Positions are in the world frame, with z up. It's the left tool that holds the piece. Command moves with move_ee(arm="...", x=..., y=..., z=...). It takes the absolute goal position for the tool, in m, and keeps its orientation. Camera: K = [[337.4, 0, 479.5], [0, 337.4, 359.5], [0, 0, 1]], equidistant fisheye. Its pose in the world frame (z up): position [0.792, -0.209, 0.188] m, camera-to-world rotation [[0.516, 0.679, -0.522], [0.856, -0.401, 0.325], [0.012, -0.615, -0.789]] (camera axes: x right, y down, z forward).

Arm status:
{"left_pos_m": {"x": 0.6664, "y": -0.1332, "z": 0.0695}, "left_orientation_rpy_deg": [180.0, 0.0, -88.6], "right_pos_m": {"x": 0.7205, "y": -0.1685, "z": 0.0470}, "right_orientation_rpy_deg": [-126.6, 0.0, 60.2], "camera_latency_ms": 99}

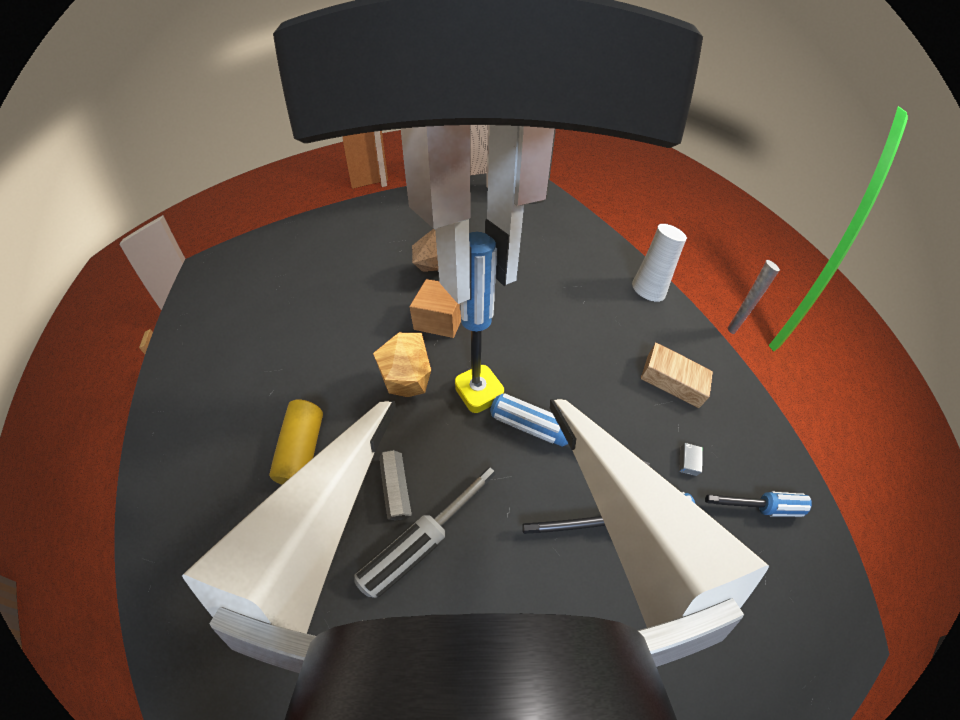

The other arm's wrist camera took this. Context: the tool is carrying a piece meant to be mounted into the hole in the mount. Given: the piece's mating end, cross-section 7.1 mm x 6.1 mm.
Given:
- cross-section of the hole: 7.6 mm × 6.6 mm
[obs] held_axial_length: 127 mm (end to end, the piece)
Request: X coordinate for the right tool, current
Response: 0.7205
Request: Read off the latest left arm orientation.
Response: [180.0, 0.0, -88.6]
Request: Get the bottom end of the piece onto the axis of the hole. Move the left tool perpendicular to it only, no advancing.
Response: move_ee(arm="left", x=0.6690, y=-0.1330, z=0.0695)
